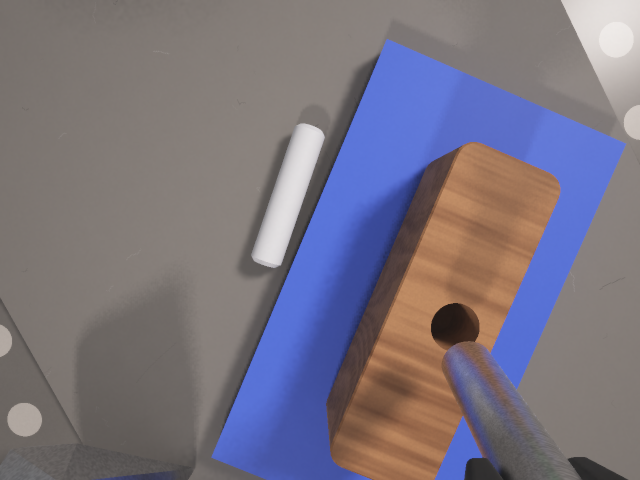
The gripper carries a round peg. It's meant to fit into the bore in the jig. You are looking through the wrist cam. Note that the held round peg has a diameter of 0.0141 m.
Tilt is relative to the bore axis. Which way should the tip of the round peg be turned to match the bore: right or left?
Left

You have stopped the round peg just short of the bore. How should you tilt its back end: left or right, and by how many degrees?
Right, 2°

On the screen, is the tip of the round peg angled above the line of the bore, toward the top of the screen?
Yes

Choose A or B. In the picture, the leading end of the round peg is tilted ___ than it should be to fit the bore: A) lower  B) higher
B

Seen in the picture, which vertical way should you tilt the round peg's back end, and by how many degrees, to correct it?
Up, 11°

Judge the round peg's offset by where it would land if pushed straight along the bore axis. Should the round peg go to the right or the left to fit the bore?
It should go to the right.

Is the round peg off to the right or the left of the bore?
It's off to the left.

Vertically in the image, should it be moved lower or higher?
Higher

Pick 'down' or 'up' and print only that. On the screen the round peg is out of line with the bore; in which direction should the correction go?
up
